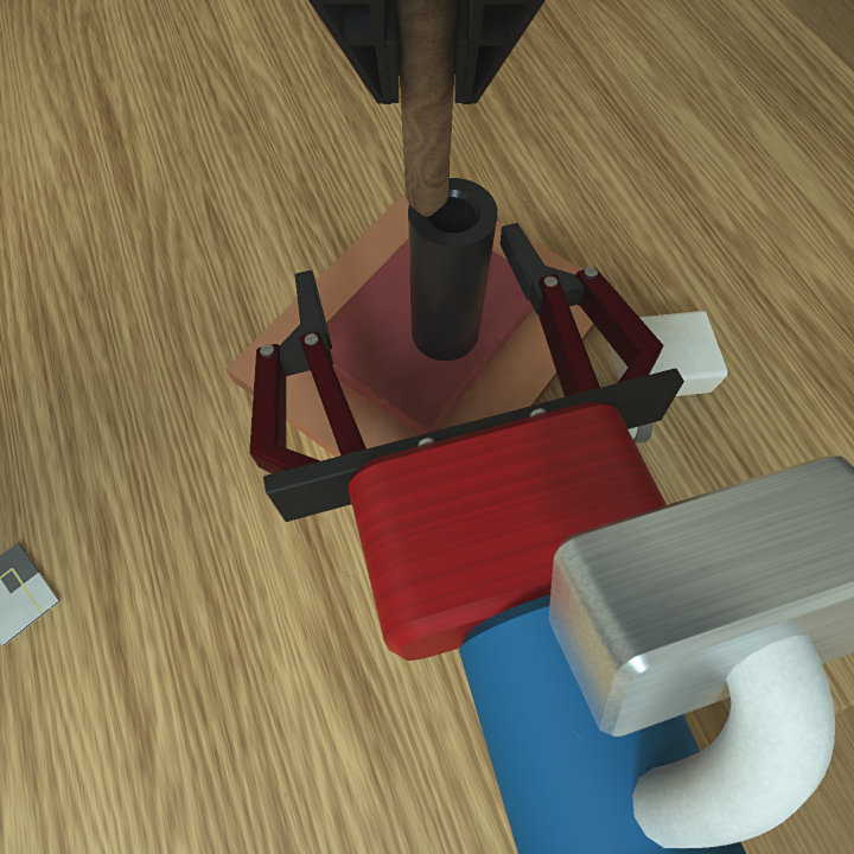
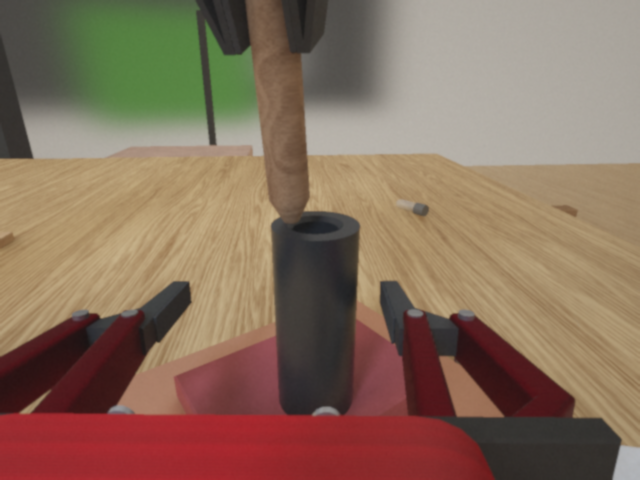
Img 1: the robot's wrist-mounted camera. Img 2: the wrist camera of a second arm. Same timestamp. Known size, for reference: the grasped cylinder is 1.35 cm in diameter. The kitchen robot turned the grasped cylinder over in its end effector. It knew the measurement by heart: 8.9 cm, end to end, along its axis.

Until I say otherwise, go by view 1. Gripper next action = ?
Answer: Swing the grasped cylinder's top 8° further from the camera, pivoting on its leading end. Move the grasped cylinder 8.5 mm to the right. Then guide it straight in.
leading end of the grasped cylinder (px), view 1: (427, 209)
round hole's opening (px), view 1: (452, 211)
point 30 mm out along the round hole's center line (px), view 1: (457, 133)
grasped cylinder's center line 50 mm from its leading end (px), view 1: (427, 83)
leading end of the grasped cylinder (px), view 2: (291, 220)
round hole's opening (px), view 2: (315, 224)
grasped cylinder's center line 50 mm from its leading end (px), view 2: (276, 56)
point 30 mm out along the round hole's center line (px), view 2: (315, 130)
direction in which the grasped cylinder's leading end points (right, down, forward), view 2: [0.05, 0.87, 0.49]
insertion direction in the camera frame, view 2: [0.00, 0.93, 0.37]
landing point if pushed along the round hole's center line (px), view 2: (291, 221)
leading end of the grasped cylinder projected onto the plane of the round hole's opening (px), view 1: (426, 210)

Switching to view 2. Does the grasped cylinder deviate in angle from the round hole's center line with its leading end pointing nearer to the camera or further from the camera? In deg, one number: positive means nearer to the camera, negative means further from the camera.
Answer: -7

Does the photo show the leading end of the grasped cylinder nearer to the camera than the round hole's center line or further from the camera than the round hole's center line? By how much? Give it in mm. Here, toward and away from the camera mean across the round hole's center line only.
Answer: further, 3.1 mm

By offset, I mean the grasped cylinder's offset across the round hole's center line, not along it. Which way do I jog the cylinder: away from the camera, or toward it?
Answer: toward

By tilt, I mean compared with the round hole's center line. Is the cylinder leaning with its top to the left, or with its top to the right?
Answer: Top to the left

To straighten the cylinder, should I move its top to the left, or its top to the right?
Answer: Top to the right
